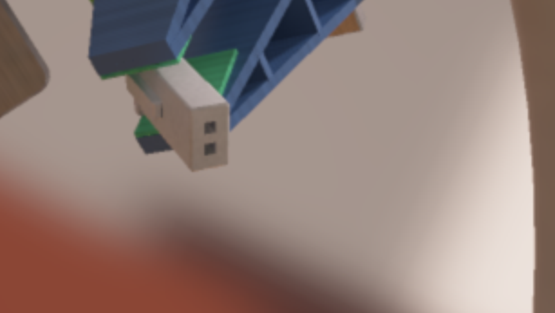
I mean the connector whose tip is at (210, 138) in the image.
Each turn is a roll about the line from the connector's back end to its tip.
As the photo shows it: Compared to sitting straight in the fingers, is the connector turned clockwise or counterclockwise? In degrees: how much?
Clockwise, 25°
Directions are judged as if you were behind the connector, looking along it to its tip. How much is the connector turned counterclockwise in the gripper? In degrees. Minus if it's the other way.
25
